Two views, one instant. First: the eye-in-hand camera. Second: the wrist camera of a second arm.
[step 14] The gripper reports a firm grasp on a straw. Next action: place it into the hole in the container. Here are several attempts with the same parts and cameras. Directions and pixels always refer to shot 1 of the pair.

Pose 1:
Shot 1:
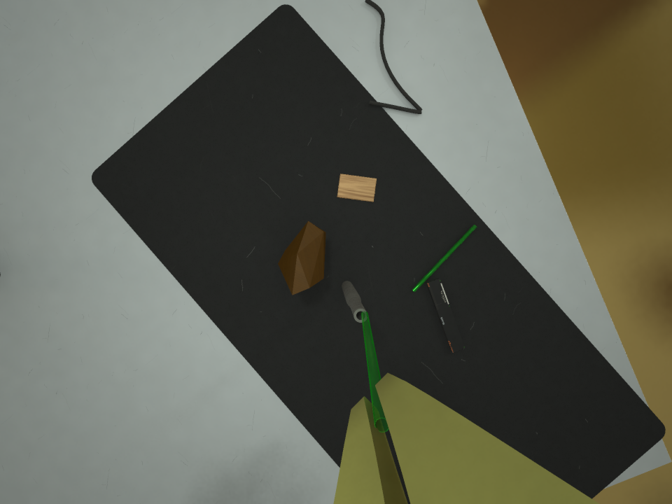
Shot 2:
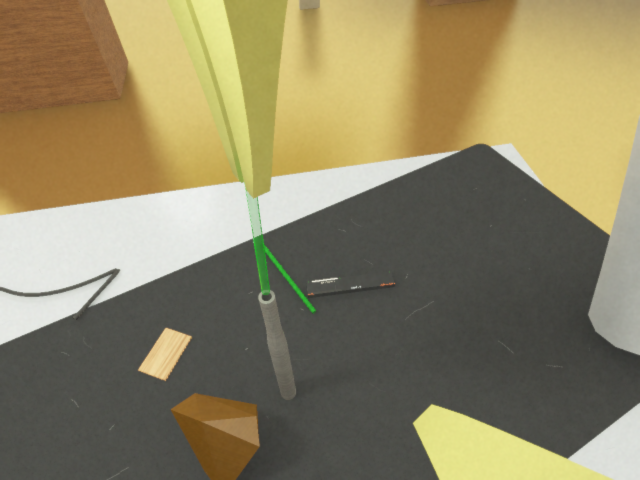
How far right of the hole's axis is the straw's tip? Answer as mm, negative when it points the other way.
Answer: 2.5

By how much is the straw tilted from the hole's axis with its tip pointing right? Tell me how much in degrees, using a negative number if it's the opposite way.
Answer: 4

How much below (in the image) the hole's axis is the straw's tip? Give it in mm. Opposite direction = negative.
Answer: -1.0

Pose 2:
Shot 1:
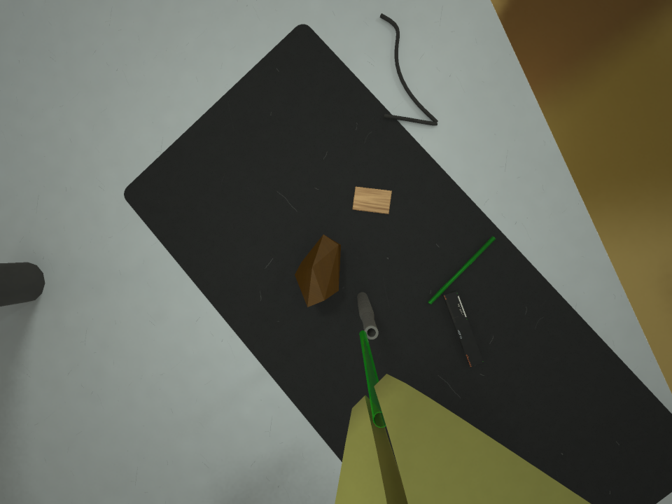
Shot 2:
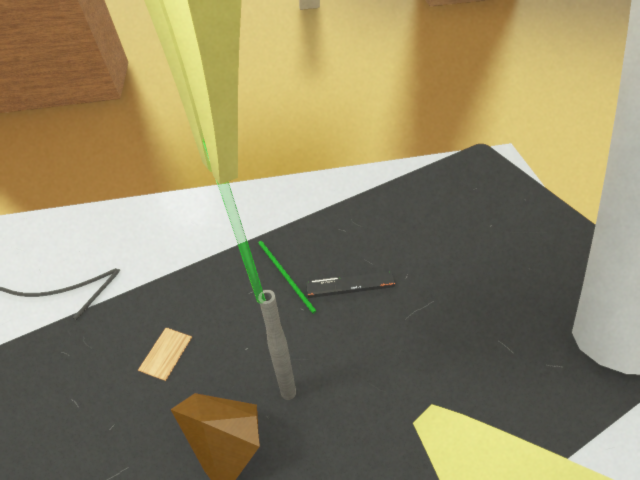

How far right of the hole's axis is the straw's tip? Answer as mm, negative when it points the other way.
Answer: -5.8

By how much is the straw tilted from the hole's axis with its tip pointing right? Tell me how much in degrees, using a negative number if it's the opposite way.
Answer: -1

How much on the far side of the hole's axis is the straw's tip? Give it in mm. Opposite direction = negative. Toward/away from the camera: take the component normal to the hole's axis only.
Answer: -1.8

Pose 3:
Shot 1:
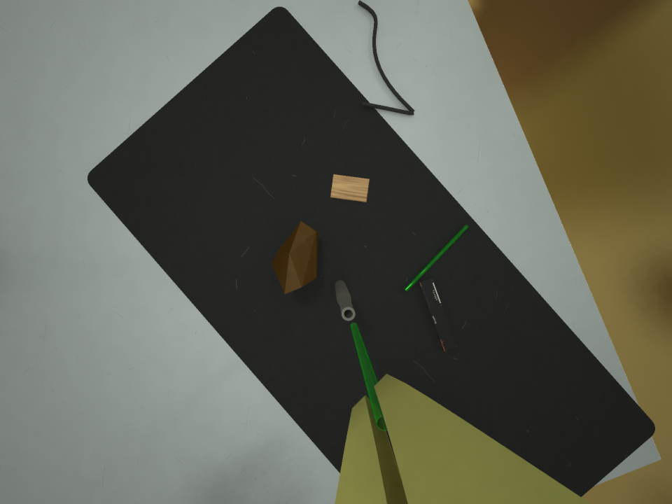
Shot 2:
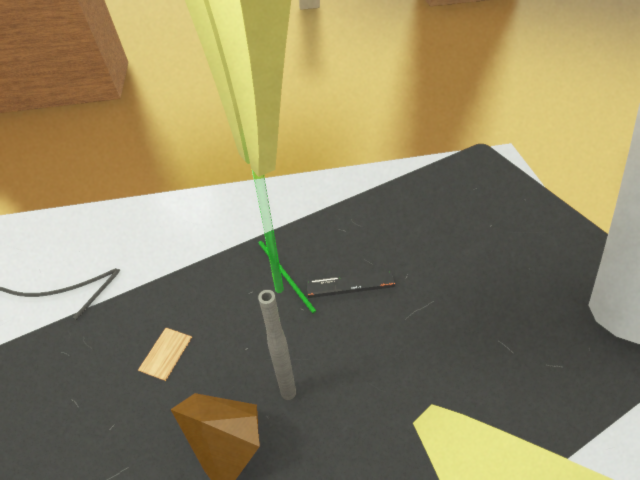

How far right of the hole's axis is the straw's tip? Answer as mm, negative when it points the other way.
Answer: 3.4

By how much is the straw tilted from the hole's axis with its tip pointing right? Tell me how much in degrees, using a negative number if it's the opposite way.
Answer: 0

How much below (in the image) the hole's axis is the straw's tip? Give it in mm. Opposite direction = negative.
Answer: 7.2
